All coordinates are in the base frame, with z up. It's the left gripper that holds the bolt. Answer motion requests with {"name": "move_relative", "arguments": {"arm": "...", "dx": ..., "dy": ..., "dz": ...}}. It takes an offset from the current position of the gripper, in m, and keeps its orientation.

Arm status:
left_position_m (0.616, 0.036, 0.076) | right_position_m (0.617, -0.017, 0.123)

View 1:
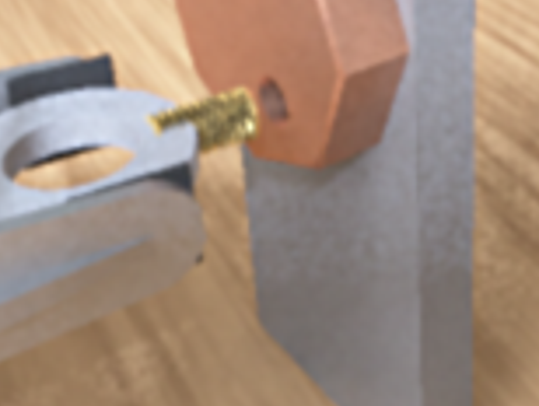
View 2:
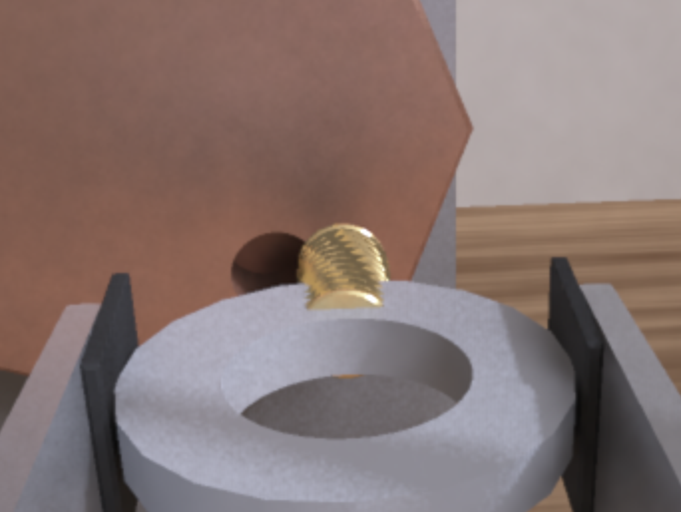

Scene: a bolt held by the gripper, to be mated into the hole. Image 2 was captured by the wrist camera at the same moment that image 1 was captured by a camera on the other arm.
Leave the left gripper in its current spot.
{"name": "move_relative", "arguments": {"arm": "left", "dx": 0.000, "dy": 0.000, "dz": 0.000}}
